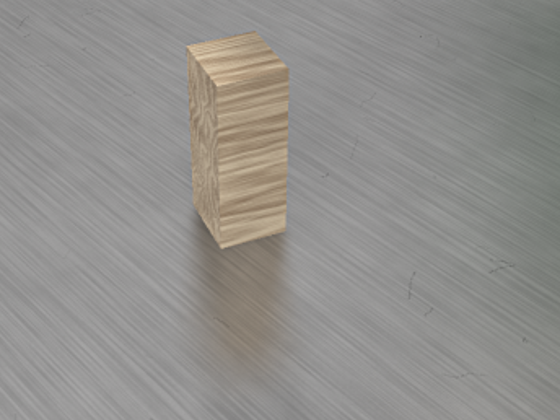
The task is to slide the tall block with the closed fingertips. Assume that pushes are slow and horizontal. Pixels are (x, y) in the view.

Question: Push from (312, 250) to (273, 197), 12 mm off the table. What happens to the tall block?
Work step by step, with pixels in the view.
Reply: In the view, it goes mostly up.
The center of mass is at (237, 141). Projected to the push's height, it's at (238, 196).
The push's line passes right of the center of mass.
Pushing up, right of the center of mass, turns it counterclockwise.
Answer: It slides, and turns counterclockwise by about 25° (seen from above).
